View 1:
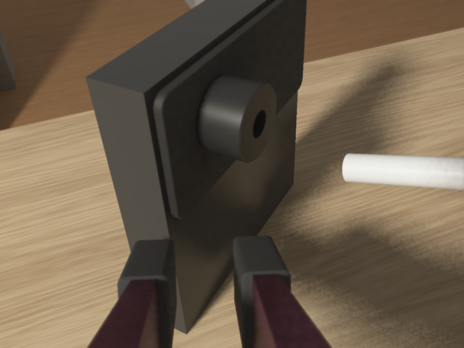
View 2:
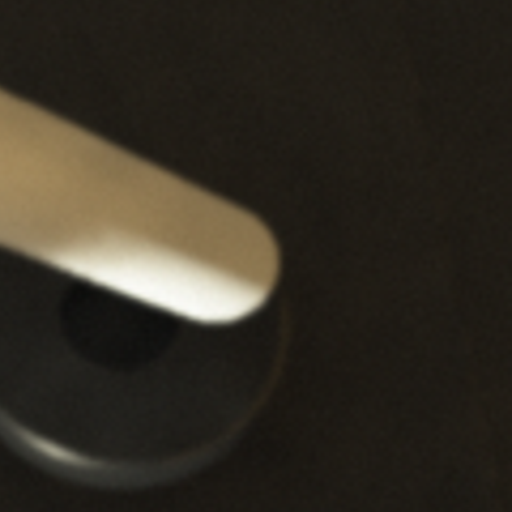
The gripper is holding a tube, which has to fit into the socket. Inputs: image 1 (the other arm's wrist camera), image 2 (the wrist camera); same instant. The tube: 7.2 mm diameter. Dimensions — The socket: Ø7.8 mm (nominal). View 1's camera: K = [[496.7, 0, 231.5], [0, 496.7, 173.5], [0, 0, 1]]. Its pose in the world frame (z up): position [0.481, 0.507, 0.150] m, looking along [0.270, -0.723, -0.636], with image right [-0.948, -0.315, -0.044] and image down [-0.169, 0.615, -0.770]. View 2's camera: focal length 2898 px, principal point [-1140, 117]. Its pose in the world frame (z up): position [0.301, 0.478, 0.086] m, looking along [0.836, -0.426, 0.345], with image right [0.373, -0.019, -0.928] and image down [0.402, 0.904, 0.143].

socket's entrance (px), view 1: [259, 124]
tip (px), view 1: [348, 167]
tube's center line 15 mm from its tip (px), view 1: [409, 171]
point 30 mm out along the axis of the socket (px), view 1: [370, 154]
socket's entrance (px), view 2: [119, 316]
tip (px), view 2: [215, 261]
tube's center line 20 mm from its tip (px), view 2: [124, 222]
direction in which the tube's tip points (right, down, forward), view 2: [0.62, 0.15, 0.77]
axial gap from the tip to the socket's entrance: 25 mm
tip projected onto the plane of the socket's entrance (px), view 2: [196, 324]
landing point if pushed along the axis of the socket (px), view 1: [257, 141]
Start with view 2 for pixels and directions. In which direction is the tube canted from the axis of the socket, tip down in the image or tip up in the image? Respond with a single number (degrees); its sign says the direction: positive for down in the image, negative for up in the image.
-1.9
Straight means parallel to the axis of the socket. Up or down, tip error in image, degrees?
Up 1.9°
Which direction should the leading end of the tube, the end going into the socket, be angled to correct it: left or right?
left
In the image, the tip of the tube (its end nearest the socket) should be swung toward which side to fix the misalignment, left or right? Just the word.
left
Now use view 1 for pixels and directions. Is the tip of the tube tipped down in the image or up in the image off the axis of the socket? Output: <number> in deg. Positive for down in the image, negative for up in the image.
12.6
